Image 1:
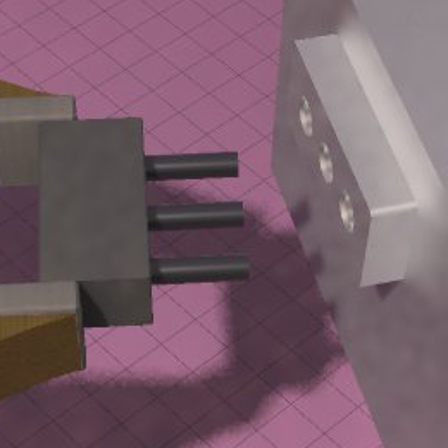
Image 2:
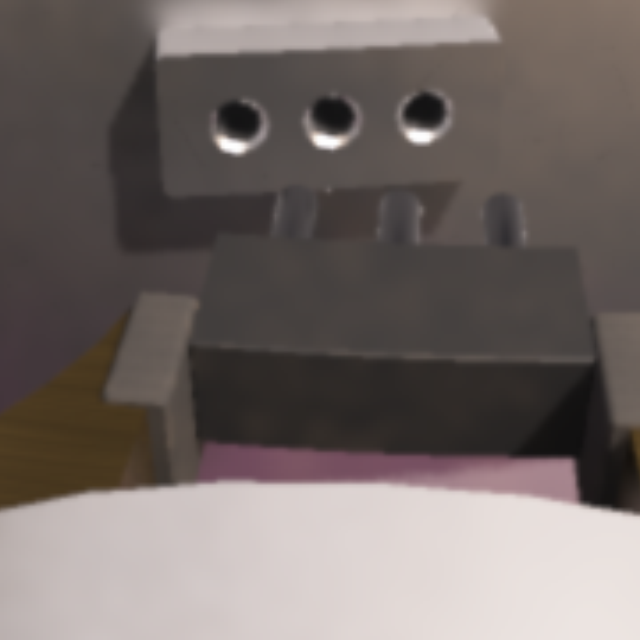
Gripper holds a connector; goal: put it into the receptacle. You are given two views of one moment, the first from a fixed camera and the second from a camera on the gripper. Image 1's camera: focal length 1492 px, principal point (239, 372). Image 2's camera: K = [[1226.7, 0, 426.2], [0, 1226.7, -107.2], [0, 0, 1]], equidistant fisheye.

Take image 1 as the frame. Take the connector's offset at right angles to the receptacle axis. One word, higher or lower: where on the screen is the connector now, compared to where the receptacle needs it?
lower
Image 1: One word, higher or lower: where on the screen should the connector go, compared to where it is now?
higher
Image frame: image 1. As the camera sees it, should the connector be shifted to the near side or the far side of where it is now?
the far side
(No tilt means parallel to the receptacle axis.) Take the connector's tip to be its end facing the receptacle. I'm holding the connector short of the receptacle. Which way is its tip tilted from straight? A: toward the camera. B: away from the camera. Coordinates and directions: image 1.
A
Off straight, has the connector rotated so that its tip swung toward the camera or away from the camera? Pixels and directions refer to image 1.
Toward the camera
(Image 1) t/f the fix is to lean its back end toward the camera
true
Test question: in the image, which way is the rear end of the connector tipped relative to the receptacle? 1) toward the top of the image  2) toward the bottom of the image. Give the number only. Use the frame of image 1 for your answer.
1
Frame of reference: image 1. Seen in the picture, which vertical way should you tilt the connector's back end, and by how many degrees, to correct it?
Down, 8°
